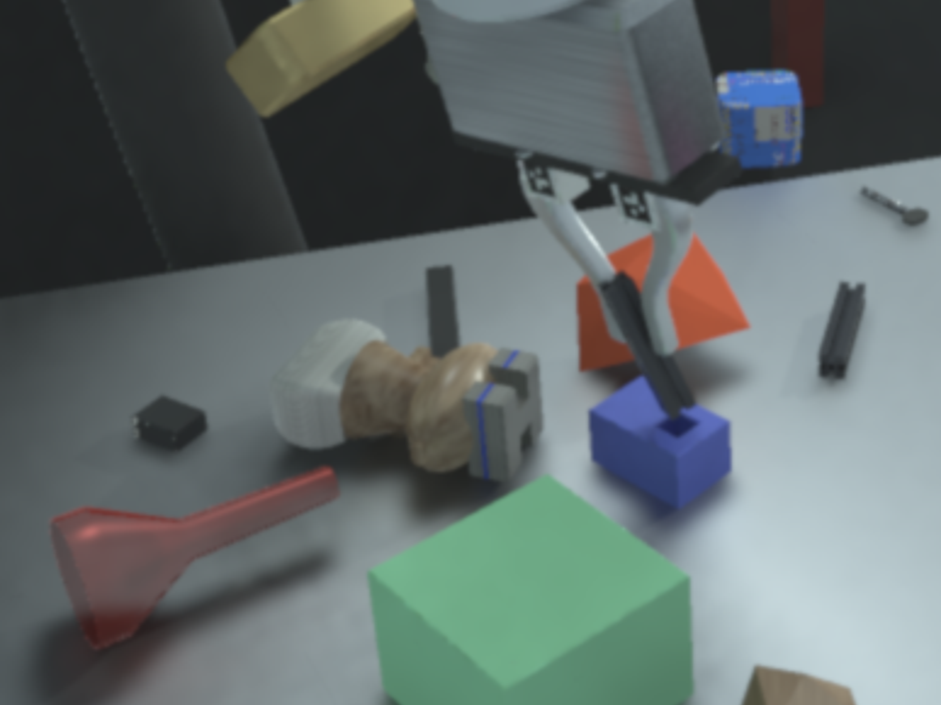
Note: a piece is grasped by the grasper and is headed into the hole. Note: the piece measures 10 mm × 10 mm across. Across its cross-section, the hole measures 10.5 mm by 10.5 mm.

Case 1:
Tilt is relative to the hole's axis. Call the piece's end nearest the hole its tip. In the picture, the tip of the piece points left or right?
right
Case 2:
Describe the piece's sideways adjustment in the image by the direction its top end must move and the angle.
Right, 22°
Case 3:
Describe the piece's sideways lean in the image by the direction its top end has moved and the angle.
Left, 22°
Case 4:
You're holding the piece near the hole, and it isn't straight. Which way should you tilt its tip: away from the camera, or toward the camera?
away
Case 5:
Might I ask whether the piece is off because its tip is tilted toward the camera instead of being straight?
Yes
